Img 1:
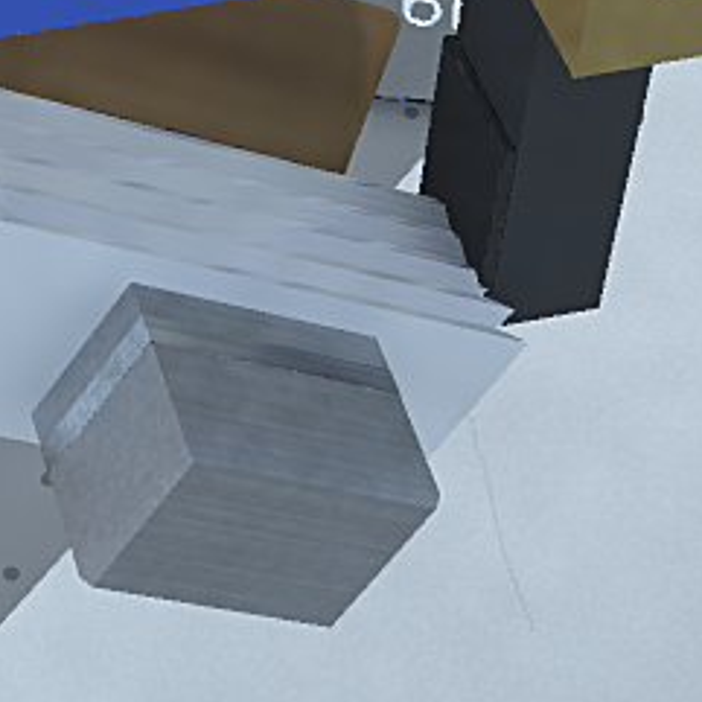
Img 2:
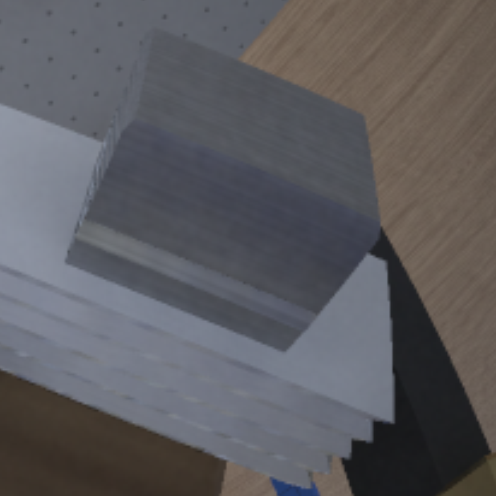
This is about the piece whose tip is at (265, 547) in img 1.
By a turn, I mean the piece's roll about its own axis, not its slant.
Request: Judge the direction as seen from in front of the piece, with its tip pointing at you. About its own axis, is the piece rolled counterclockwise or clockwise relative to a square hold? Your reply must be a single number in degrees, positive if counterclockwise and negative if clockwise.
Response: -29

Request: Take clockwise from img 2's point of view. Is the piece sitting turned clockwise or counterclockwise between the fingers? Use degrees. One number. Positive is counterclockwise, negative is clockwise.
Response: -29
